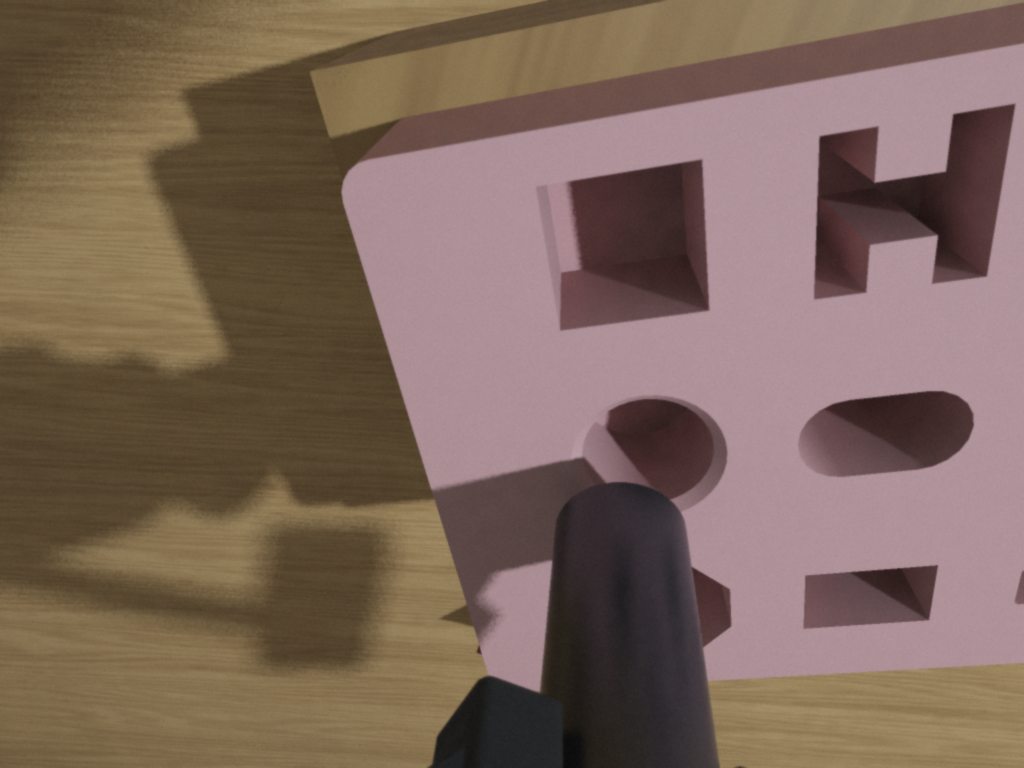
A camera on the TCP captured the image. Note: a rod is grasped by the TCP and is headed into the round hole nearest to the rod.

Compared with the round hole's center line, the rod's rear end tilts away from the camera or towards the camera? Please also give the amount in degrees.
towards, 1.5 degrees
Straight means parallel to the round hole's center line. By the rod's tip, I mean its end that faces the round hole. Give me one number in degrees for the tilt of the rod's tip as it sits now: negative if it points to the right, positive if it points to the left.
-2.6°
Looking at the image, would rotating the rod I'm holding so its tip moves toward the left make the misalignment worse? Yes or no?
No
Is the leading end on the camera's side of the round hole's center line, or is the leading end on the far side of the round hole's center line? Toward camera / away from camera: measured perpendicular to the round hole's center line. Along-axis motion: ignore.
far side
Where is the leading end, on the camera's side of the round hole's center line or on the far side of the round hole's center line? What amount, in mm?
far side, 8.0 mm
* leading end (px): (620,533)
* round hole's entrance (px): (648,460)
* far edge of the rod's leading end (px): (626,580)
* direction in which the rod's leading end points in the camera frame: [0.12, -0.50, 0.86]
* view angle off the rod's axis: 41.8 degrees
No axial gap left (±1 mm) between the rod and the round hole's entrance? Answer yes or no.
no
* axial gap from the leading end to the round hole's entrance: 9.7 mm
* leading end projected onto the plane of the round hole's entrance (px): (616,497)
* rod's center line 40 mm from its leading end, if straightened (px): (639,749)
